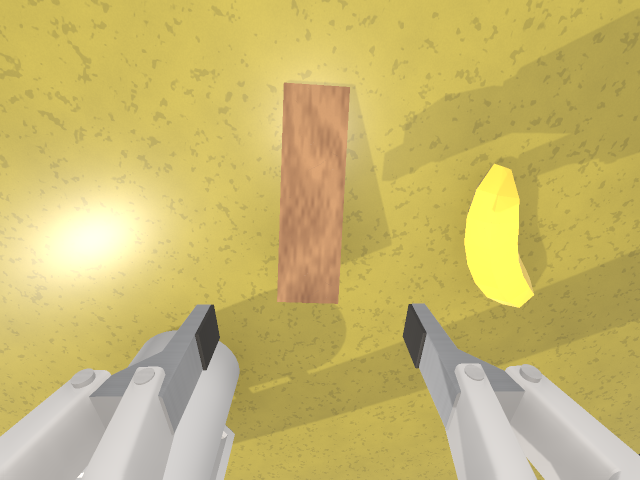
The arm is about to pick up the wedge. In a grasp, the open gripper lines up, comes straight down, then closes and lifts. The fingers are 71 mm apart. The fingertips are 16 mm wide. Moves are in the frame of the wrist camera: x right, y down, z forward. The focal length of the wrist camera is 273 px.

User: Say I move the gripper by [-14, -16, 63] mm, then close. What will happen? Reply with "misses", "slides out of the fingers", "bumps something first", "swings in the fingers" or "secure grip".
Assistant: secure grip

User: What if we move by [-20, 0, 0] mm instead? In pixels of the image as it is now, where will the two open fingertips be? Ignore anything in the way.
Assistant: [164, 321] and [353, 320]

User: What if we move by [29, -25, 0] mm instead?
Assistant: [294, 255] and [480, 255]

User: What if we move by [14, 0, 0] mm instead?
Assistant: [253, 321] and [440, 320]

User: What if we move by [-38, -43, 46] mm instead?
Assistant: [179, 216] and [310, 216]
